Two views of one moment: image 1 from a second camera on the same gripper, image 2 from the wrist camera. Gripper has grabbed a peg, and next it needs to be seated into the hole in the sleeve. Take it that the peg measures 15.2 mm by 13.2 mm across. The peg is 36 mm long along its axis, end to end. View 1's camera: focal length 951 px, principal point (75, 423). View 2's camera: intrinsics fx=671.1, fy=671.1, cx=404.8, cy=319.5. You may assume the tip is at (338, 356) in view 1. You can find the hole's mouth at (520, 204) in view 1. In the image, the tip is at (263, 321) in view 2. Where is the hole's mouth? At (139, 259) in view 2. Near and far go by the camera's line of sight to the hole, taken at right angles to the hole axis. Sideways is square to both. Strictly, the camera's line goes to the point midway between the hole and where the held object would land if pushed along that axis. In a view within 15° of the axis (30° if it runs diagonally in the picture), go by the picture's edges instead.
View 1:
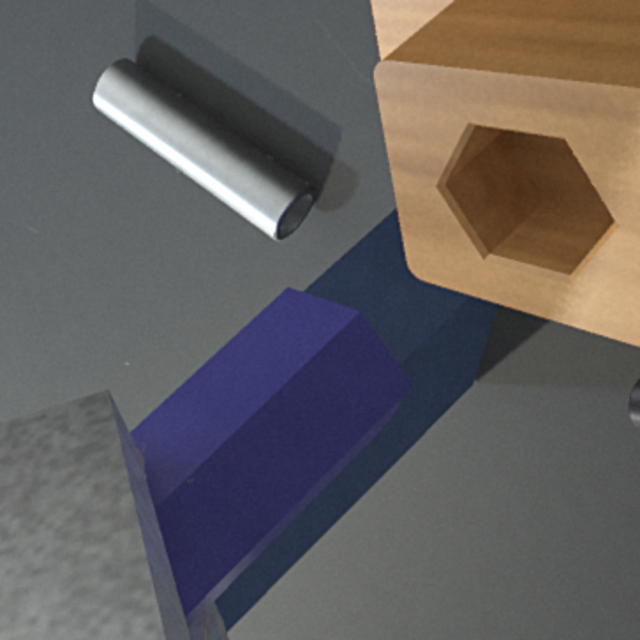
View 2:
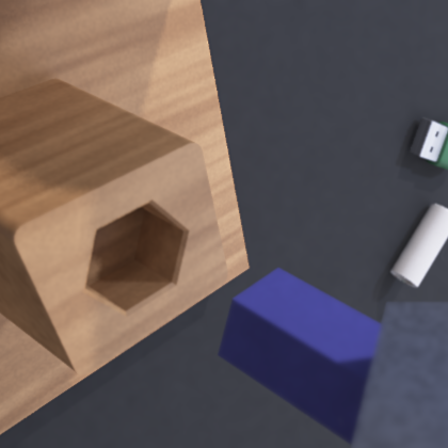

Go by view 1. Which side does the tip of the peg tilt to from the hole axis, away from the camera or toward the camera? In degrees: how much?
0°
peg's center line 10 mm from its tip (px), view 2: (320, 356)
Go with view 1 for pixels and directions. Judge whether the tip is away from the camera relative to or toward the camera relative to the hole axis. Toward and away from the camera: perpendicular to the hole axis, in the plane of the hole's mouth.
away
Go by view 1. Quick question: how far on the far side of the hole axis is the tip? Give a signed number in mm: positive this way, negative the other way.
1.2
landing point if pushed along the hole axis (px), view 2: (149, 253)
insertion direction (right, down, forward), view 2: [-0.80, -0.42, 0.43]
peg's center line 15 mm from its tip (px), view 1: (220, 470)
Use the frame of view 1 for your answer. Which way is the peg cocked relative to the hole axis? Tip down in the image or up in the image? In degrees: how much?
up, 1°
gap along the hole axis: 23.3 mm
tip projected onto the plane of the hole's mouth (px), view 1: (503, 202)
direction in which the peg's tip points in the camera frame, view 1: [0.72, -0.64, 0.27]
